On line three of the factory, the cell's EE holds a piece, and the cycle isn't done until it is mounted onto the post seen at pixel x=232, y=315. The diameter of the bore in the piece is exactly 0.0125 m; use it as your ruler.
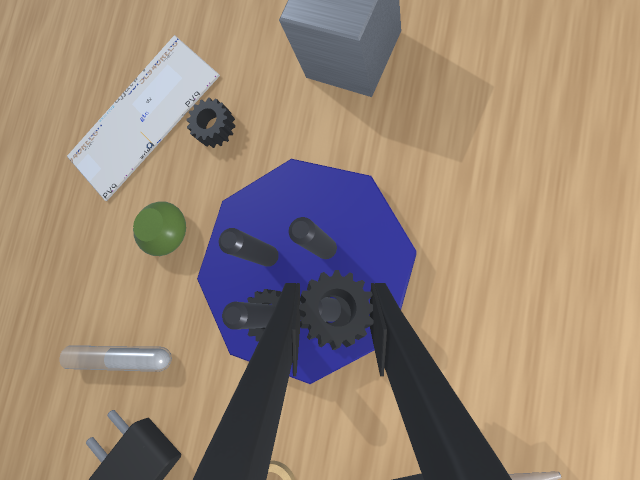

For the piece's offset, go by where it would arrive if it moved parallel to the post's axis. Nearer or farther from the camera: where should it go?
farther
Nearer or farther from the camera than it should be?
nearer
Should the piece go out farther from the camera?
Yes
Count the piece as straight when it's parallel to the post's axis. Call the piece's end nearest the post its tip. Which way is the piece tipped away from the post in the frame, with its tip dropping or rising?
dropping
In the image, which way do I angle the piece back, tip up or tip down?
Tip up
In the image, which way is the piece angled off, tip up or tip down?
Tip down
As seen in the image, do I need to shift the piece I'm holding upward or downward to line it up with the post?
downward
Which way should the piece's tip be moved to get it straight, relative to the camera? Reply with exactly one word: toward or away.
toward
